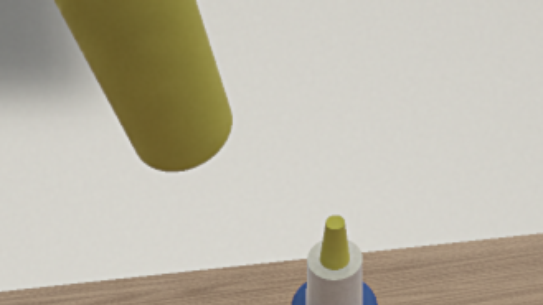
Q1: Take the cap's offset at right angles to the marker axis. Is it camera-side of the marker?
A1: No.

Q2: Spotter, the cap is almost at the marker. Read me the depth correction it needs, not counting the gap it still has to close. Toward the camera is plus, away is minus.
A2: +8.8 mm

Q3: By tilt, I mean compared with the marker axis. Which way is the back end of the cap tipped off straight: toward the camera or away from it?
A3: The back end is tipped toward the camera.

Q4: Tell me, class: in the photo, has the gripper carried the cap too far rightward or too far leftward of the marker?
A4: It has carried it too far leftward.

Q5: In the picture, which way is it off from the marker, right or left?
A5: left

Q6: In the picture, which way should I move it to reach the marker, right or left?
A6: right

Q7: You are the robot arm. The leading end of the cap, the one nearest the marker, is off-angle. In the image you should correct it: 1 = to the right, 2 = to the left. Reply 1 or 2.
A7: 2

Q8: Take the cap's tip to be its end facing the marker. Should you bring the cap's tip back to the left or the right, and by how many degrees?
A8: The left, 7°
